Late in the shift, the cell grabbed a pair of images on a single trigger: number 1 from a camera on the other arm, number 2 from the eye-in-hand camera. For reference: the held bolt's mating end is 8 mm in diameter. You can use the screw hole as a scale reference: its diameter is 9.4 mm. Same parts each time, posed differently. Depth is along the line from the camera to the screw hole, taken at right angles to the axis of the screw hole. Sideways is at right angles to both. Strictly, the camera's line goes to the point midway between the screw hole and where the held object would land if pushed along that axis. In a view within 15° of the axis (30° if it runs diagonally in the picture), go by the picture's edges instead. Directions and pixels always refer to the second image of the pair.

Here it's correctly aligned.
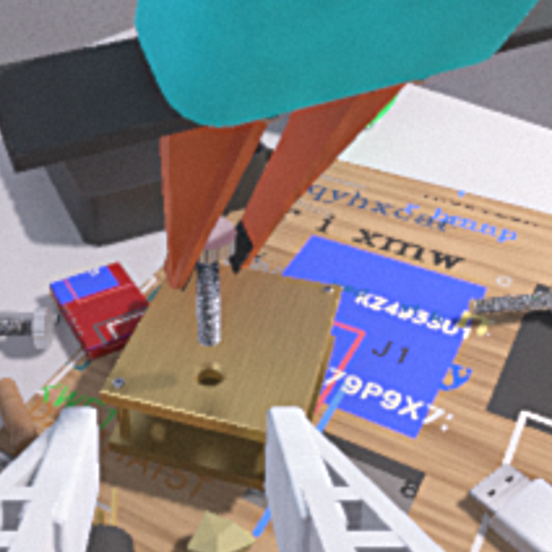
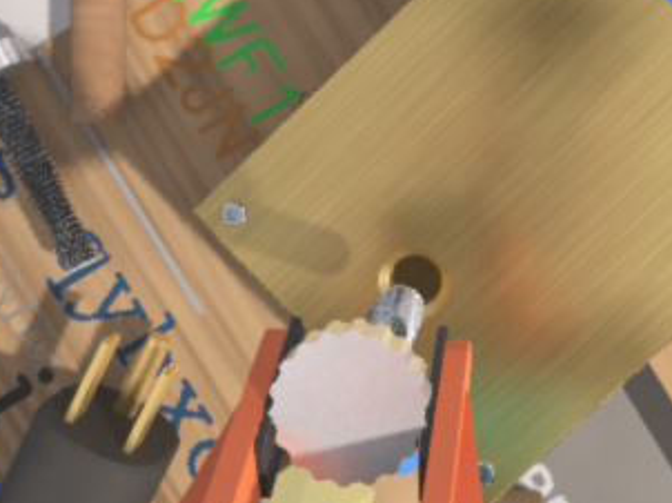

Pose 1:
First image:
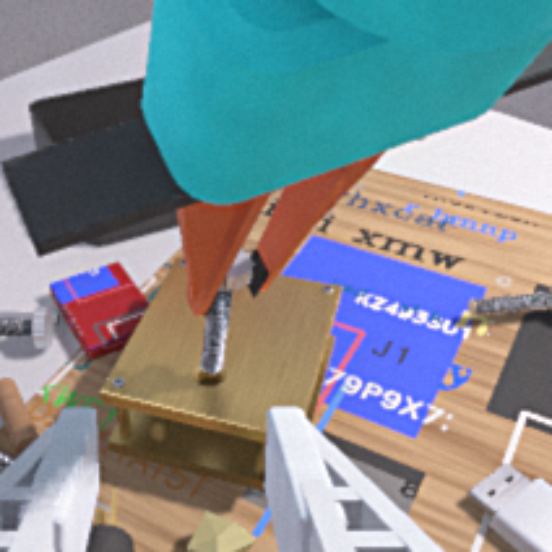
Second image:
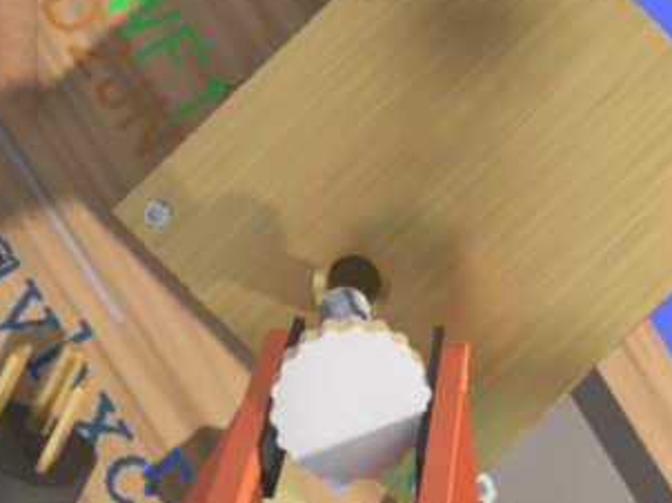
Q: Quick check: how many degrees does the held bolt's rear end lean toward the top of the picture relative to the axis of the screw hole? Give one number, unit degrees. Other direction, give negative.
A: 0

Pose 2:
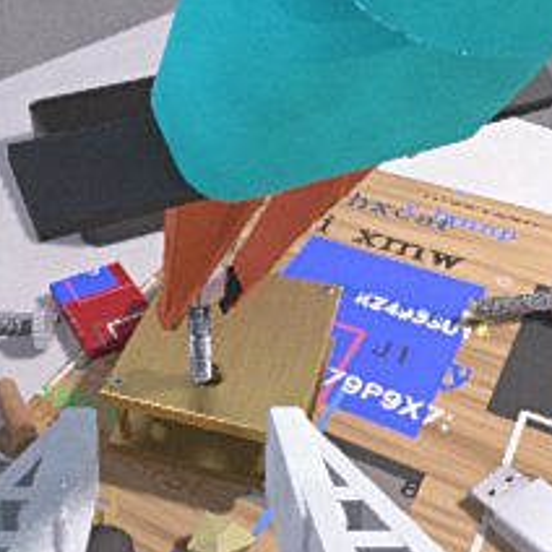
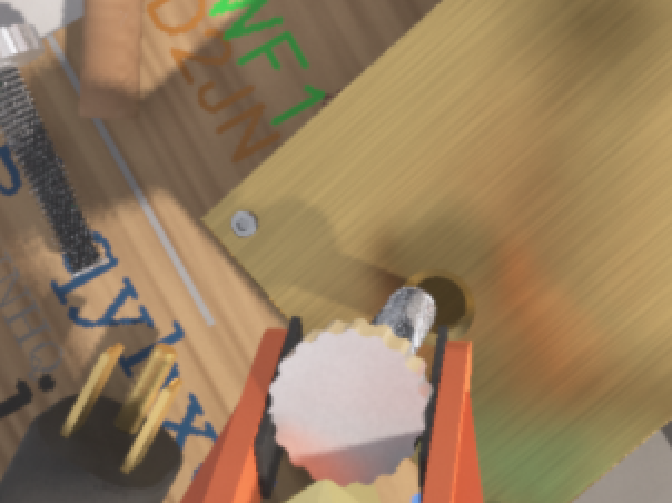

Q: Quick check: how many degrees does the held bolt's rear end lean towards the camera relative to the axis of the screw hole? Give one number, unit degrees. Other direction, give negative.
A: 0
